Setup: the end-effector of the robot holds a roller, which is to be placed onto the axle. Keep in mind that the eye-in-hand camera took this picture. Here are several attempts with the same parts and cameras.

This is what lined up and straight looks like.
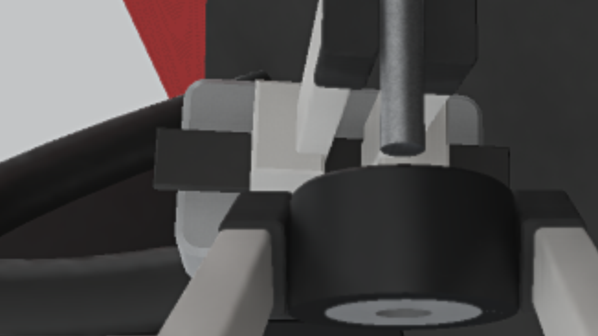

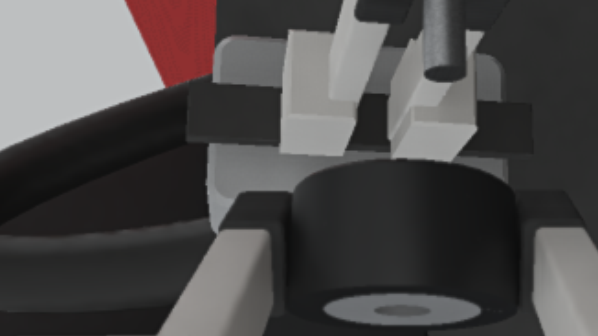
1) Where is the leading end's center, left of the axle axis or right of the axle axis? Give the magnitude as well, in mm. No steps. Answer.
left, 7.9 mm
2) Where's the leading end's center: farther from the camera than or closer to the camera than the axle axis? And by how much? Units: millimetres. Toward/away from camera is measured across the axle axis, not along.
closer, 1.5 mm
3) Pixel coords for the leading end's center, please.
(404, 195)
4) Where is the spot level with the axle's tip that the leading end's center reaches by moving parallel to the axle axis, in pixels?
(403, 71)
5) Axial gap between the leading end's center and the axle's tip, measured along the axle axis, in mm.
24.4 mm

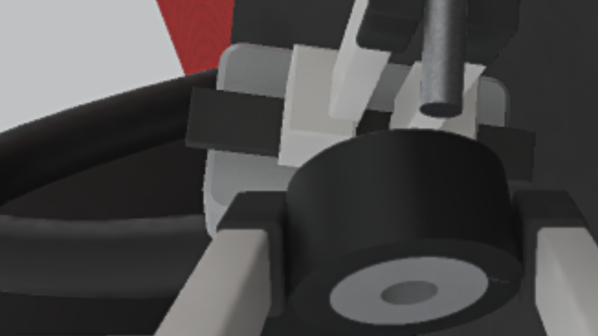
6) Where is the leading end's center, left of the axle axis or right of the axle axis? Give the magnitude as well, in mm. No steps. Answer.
left, 7.3 mm
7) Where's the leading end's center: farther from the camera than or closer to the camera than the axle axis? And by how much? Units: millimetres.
closer, 1.3 mm
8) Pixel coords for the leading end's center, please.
(396, 187)
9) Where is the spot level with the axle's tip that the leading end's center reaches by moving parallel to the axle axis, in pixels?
(402, 105)
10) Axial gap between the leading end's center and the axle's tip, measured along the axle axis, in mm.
16.1 mm

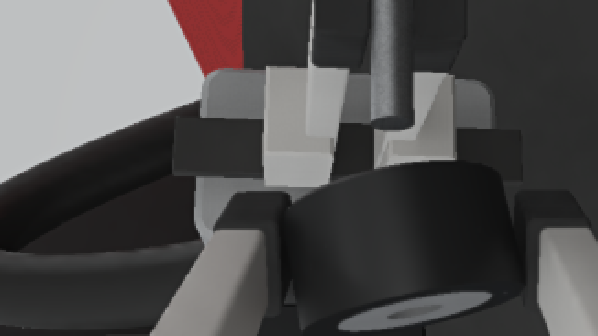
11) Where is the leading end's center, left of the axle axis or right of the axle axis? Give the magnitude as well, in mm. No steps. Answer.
left, 0.1 mm
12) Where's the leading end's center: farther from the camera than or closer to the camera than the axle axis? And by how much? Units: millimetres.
closer, 3.4 mm
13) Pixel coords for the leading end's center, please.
(391, 197)
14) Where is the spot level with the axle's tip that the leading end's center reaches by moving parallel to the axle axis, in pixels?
(391, 117)
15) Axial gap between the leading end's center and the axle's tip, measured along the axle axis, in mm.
15.6 mm

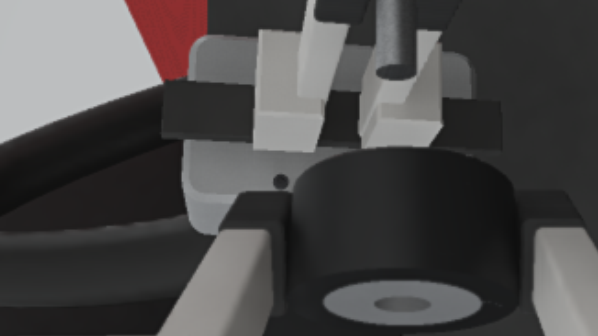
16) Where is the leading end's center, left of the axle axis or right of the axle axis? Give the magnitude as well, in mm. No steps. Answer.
right, 1.3 mm
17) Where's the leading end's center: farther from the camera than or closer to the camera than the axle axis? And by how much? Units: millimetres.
closer, 7.9 mm
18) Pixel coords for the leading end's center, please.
(404, 192)
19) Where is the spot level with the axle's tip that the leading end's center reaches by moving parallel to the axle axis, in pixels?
(403, 55)
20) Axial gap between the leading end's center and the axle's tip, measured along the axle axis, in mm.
27.0 mm

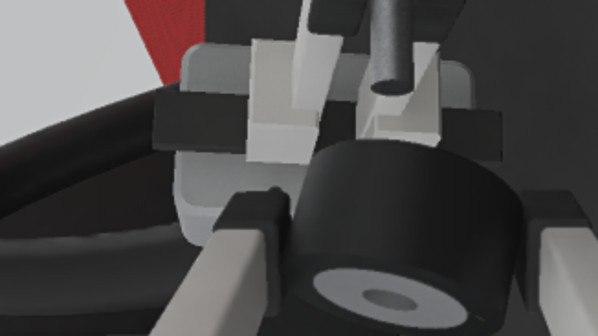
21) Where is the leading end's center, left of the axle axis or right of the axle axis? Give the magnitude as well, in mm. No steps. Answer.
right, 4.3 mm
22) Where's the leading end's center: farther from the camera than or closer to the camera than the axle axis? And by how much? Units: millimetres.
closer, 1.6 mm
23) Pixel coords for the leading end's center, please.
(416, 191)
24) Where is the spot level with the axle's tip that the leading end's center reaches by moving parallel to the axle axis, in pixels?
(415, 84)
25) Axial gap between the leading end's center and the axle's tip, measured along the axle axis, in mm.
21.0 mm
